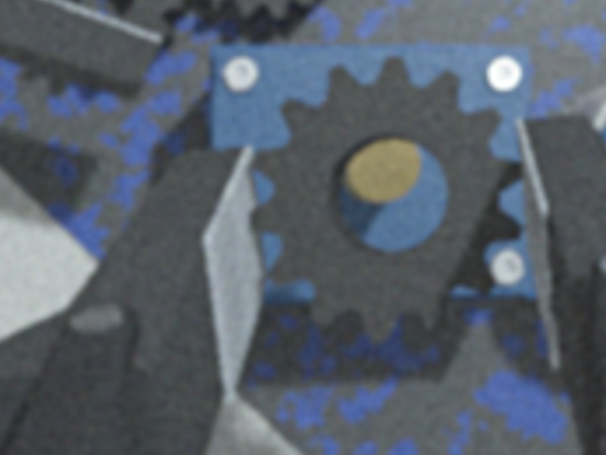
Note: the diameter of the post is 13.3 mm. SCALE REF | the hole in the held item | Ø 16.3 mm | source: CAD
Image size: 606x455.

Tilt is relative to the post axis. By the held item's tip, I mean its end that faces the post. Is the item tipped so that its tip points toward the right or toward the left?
Its tip points toward the right.
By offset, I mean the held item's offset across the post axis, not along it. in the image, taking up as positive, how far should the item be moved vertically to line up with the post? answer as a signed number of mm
+5.7 mm
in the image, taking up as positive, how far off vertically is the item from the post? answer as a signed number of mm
-5.7 mm
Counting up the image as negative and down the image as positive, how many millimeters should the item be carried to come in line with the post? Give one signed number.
-5.7 mm
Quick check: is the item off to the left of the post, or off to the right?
It's off to the left.
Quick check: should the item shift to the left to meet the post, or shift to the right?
It should shift to the right.
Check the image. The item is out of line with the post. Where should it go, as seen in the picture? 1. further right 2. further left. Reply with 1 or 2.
1
